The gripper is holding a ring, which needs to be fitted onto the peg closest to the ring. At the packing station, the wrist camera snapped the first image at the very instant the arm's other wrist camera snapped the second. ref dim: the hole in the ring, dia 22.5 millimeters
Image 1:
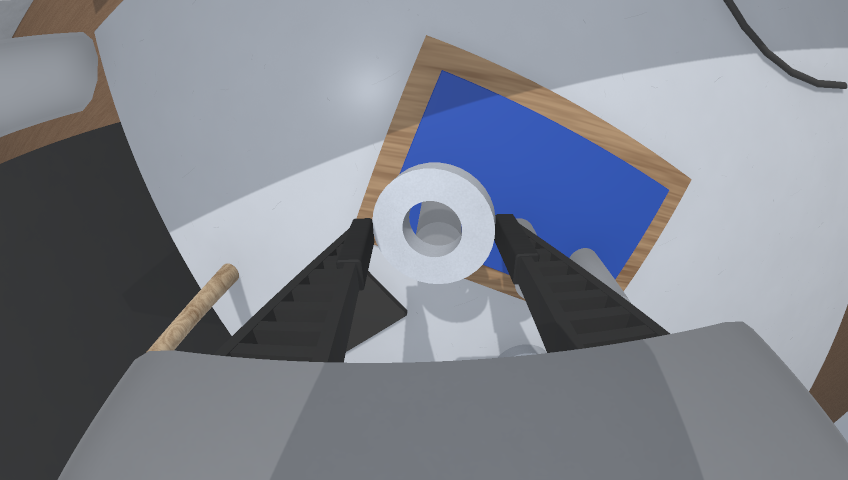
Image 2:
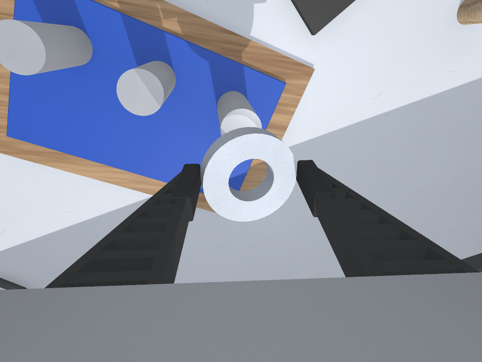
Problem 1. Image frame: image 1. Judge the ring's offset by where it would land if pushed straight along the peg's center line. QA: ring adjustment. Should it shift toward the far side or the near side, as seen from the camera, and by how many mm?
Far side, 17.7 mm

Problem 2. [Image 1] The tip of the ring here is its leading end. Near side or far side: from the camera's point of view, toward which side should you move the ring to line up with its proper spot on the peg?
Far side

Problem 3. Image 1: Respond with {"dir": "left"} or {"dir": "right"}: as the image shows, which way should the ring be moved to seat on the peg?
{"dir": "right"}

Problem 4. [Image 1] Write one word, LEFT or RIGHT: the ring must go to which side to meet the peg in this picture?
RIGHT

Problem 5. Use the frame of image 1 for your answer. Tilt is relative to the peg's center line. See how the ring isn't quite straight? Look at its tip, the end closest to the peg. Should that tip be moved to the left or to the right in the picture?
Left

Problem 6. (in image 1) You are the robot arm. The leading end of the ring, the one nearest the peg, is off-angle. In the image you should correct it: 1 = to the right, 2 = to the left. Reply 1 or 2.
2
